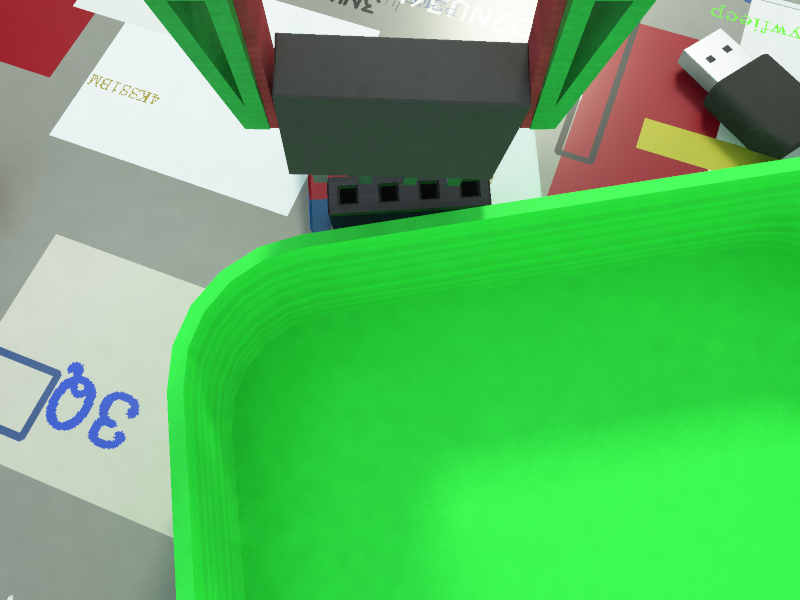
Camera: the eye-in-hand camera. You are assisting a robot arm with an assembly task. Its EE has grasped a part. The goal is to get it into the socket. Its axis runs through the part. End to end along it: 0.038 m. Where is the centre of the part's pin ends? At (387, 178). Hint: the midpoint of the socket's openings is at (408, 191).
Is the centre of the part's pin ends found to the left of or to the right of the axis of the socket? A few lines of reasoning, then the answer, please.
Leading end at (387, 178), socket at (408, 191)
Gap along the axis ≈ 10.2 mm
Pushed straight in, it lands at (388, 197)
Its miss has a component of 20.8 px left
Scale that way ≈ 5.1 px/mm
Offset = 20.8 / 5.1 = 4.1 mm
Answer: left

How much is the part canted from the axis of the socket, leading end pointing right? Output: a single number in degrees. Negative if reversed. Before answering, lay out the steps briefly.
Leading end at (387, 178)
30 mm back along its center line: (398, 99)
If it were straight, that would be at (383, 98)
The difference has a component of 15.7 px right
At about 7.16 px/mm, that's 15.7 / 7.16 = 2.2 mm
Its back end leans asin(2.2 / 30) = 4° that way, so its leading end points left
Answer: -4

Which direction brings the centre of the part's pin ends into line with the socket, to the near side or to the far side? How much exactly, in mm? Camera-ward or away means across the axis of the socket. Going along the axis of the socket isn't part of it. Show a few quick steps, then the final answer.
Leading end at (387, 178), socket at (408, 191)
Gap along the axis ≈ 10.2 mm
Pushed straight in, it lands at (388, 197)
Its miss has a component of 5.5 px to the near side
Scale that way ≈ 4.85 px/mm
Offset = 5.5 / 4.85 = 1.1 mm
Answer: 1.1 mm to the far side

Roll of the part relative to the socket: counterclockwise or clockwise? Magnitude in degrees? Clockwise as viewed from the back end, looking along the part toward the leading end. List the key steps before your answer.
Across its leading end, its midline runs from (314, 176) to (459, 179)
Matched to the socket, that would run from (314, 180) to (459, 175)
So it's rolled about 3° clockwise
Answer: 3° clockwise

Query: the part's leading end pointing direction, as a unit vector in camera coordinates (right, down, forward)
[-0.07, 0.19, 0.98]
